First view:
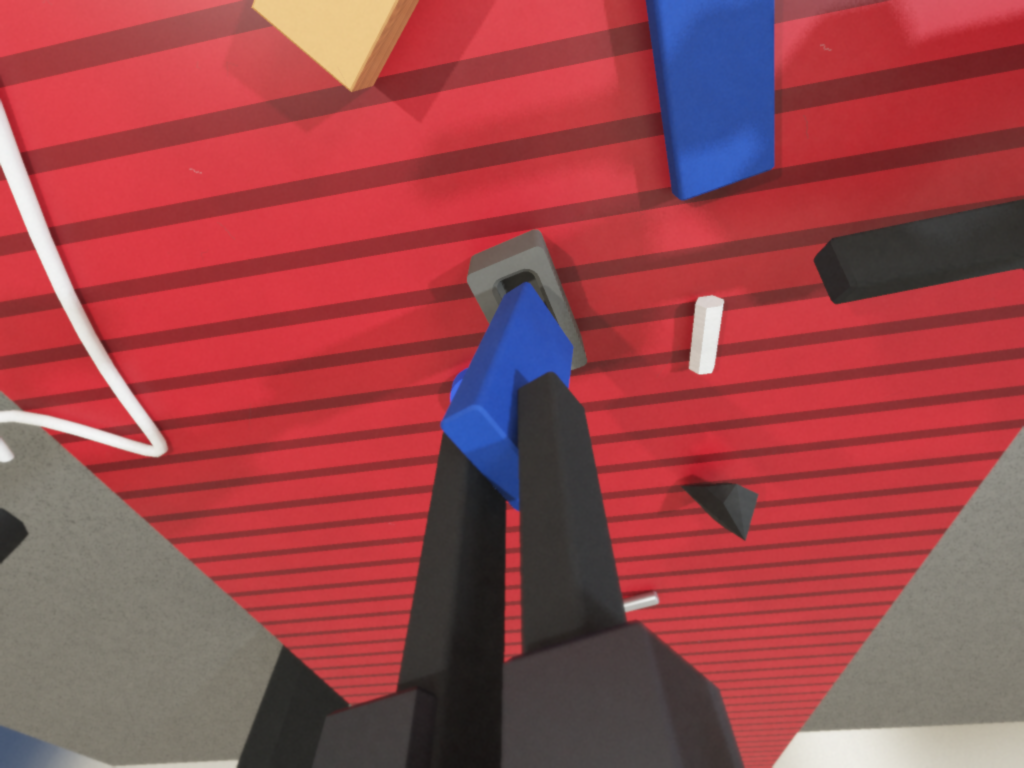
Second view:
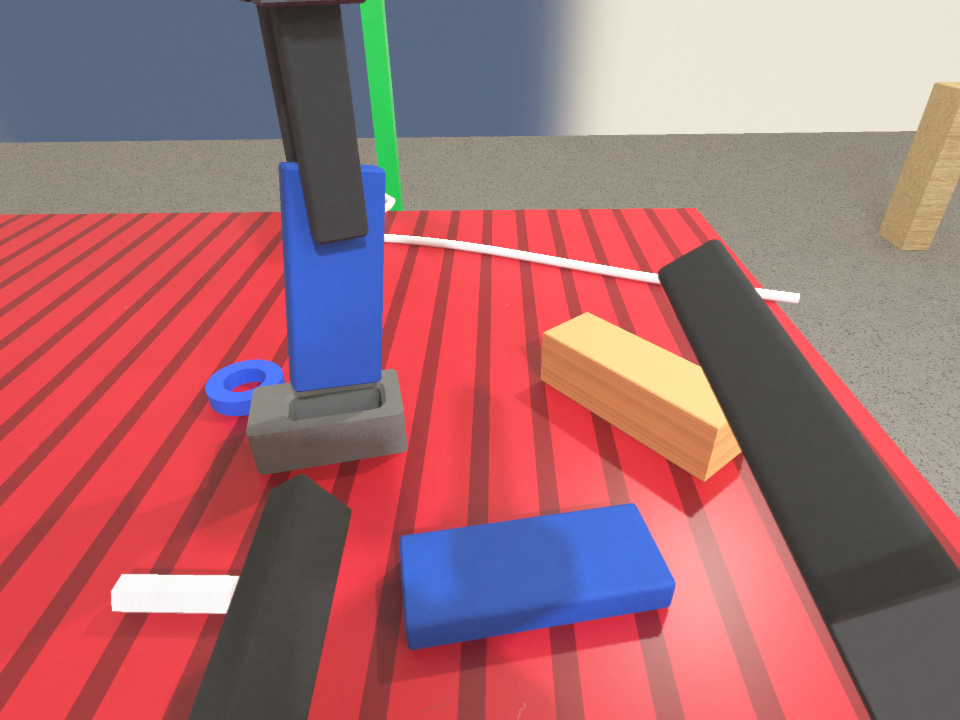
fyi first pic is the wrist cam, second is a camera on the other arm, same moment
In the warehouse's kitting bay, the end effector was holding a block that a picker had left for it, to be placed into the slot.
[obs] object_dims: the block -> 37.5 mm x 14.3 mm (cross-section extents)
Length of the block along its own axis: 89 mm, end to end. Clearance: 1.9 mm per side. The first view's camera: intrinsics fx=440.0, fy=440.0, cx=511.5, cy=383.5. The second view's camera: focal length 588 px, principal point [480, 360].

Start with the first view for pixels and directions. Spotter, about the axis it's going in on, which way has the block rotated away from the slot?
Counterclockwise
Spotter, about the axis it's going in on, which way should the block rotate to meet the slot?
Clockwise
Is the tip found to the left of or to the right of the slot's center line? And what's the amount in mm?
Right, 4.0 mm
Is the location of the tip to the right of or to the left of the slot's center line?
Right
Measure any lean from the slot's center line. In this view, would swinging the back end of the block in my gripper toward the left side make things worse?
Yes
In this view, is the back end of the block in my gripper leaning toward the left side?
Yes
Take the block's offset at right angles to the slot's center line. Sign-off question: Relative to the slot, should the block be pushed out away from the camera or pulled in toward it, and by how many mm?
Out away from the camera, 3.8 mm
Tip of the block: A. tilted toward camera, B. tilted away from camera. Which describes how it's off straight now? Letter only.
B
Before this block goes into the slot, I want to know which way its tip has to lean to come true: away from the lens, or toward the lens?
Toward the lens
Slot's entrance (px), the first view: [529, 316]
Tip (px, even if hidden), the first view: [539, 322]
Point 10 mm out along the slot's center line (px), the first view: [530, 326]
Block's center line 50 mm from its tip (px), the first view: [521, 384]
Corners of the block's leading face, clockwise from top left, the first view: [503, 297], [527, 282], [572, 347], [549, 360]
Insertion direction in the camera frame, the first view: [0.00, -0.61, 0.79]
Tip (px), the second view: [336, 380]
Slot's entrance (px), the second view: [334, 400]
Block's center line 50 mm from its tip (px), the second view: [334, 268]
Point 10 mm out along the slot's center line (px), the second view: [331, 382]
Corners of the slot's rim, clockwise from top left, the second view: [288, 394], [379, 382], [382, 405], [286, 419]
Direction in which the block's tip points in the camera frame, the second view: [-0.09, 0.91, 0.41]
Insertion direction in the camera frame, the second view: [0.02, 0.83, 0.55]
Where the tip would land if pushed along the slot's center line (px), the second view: [340, 405]
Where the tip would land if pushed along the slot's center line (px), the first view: [537, 308]
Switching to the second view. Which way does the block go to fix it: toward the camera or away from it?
Away from the camera, 5.1 mm.
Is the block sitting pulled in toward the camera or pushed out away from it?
Pulled in toward the camera, 5.1 mm.
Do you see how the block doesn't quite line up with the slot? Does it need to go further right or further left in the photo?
It needs to go further left.
